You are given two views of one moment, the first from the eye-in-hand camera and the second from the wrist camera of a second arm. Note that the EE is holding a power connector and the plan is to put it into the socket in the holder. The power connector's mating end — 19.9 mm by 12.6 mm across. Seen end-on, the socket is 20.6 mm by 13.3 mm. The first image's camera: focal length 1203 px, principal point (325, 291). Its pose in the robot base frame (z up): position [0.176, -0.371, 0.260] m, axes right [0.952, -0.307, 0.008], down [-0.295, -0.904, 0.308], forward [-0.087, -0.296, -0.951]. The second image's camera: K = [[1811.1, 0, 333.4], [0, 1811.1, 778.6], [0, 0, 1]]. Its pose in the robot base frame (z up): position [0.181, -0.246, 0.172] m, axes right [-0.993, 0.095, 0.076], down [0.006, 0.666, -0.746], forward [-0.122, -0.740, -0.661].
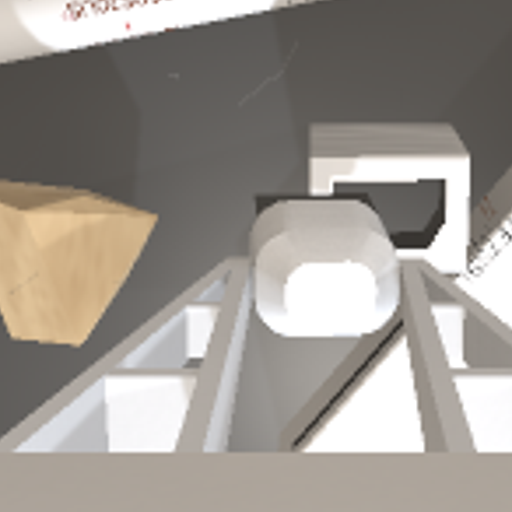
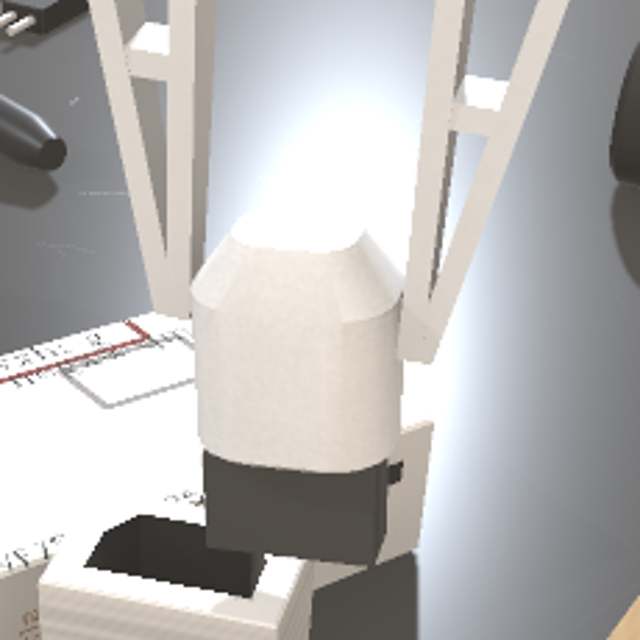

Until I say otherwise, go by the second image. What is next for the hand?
Tilt the power connector's tail end 4 deg to the right and 2 deg nearer to the camera, pivoting on its tip. Move the power connector 14.2 mm to the left and 2.4 mm further from the camera. Then guide it straight in.
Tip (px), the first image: (311, 228)
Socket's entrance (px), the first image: (389, 215)
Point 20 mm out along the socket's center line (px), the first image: (396, 245)
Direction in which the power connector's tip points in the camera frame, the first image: [-0.09, -0.32, 0.94]
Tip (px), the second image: (302, 530)
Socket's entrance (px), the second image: (182, 552)
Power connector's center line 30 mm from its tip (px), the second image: (298, 291)
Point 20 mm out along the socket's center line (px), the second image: (185, 406)
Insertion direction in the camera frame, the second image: [-0.08, 0.75, 0.66]
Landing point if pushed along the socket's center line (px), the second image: (299, 571)
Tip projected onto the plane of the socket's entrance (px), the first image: (311, 219)
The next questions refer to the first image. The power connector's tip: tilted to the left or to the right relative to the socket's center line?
Left
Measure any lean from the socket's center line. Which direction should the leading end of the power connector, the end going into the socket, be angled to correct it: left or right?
right
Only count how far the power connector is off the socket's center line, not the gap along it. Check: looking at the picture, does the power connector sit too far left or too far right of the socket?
Too far left
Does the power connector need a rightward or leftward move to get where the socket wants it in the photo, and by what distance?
Rightward, 14.4 mm
